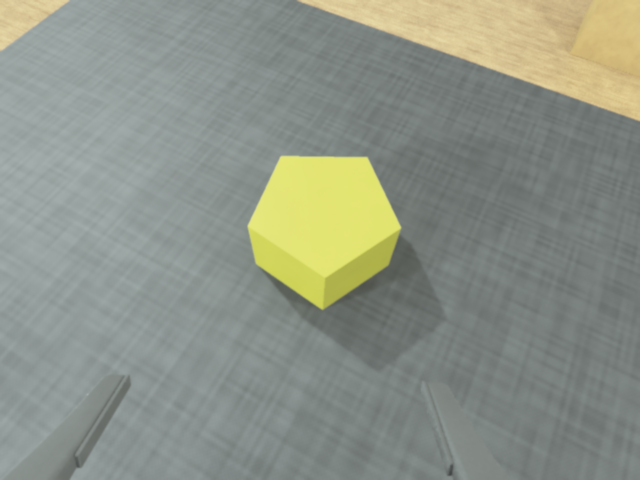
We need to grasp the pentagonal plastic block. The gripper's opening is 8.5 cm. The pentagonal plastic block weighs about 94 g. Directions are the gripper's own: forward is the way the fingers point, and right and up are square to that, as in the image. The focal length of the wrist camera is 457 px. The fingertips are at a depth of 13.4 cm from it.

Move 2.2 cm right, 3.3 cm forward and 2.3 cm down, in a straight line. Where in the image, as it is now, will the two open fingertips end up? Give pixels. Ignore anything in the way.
(230, 375) and (454, 381)

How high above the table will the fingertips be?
2.9 cm

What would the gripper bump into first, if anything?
Nothing

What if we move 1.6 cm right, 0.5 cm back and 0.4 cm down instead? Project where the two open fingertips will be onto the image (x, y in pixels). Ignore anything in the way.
(183, 403) and (480, 410)

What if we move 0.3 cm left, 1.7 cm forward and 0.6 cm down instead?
(143, 360) and (399, 366)

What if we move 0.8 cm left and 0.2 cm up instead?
(102, 371) and (395, 378)

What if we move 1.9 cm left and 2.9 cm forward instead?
(109, 325) and (350, 331)

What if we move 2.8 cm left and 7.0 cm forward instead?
(127, 276) and (323, 281)

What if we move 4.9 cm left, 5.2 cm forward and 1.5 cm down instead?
(63, 327) and (271, 332)

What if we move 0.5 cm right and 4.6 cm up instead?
(130, 230) and (459, 238)

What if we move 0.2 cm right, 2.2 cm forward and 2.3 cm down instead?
(167, 395) and (406, 401)
